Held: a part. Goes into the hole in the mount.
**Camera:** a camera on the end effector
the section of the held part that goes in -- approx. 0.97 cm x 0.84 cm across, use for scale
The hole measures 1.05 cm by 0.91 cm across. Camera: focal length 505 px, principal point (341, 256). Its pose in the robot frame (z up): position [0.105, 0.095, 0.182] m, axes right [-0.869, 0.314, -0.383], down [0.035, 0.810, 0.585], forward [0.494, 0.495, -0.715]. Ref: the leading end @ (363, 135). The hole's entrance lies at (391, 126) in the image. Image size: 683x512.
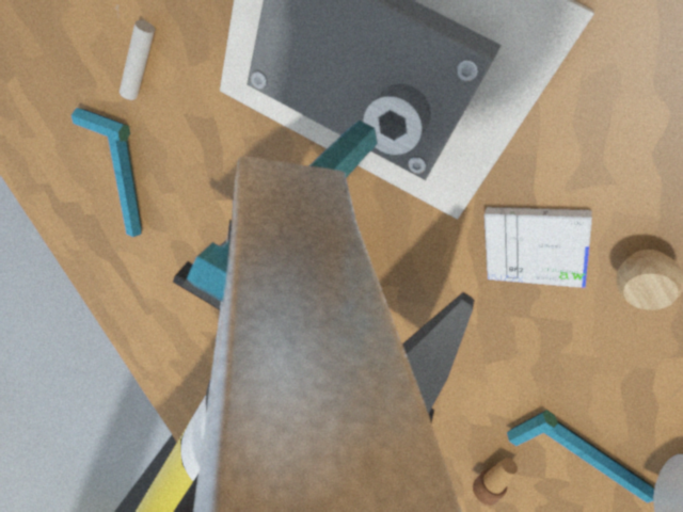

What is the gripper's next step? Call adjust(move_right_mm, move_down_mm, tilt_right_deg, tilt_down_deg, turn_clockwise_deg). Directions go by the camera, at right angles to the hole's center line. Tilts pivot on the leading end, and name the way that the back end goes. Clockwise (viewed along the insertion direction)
adjust(1.6, 6.7, 2, 1, 3)

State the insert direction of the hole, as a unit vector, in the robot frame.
[0.00, 0.00, -1.00]

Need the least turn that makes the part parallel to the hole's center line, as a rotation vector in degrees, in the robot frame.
[-2, -2, 0]

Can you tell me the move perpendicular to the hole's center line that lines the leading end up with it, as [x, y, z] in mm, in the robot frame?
[0.8, 6.8, 0.0]

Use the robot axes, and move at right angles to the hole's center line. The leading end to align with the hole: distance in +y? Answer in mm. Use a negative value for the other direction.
7

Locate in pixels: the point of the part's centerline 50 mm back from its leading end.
(274, 225)

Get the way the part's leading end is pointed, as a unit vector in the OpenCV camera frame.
[0.42, -0.56, 0.71]

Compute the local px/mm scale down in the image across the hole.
2.9

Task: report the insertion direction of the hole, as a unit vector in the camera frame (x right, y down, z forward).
[0.38, -0.59, 0.71]

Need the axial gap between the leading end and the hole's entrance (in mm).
22 mm

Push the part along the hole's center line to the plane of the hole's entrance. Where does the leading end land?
(388, 106)

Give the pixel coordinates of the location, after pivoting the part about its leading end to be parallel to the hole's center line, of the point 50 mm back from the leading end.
(282, 230)
